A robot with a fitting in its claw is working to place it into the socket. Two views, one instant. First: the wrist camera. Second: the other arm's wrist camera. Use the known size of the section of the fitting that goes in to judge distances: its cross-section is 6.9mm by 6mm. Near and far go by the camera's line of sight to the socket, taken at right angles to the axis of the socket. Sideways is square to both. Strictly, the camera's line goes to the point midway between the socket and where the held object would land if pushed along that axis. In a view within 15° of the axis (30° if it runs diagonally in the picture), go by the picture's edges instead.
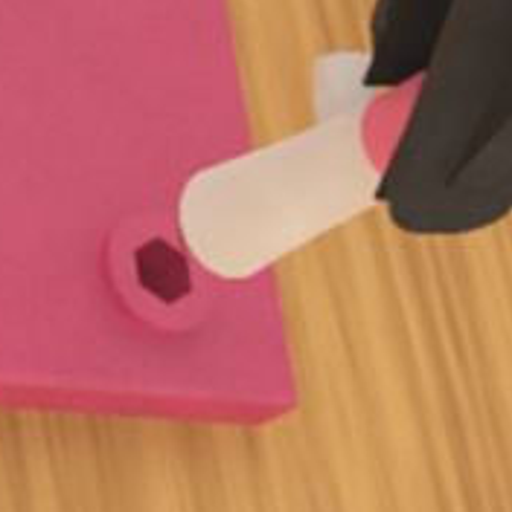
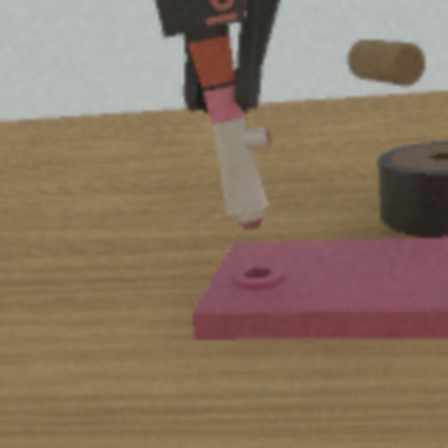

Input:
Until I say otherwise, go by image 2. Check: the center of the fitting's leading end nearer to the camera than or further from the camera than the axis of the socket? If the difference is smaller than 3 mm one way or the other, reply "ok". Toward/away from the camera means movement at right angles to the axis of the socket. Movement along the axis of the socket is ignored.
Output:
further

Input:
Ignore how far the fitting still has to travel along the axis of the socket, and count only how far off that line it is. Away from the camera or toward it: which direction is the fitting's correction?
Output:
Toward the camera.

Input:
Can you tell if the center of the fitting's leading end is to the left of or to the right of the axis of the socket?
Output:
left

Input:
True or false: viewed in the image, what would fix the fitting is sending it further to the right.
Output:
True

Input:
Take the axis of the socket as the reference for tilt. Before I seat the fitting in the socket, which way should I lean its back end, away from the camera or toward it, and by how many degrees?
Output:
Toward the camera, by 3 degrees.

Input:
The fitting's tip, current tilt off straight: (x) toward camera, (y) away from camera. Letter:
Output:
x

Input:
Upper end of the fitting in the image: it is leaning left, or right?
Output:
left

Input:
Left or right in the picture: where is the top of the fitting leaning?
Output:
Left
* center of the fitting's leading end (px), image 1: (195, 237)
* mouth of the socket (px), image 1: (163, 270)
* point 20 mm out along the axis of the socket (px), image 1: (288, 186)
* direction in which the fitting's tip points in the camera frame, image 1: [-0.47, 0.18, 0.86]
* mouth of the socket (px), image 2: (258, 272)
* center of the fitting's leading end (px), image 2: (251, 227)
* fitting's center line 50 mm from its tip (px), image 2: (207, 29)
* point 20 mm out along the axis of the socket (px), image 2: (251, 195)
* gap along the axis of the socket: 10.5 mm
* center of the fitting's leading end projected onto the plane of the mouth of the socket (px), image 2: (255, 267)
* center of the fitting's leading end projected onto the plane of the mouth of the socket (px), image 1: (133, 279)
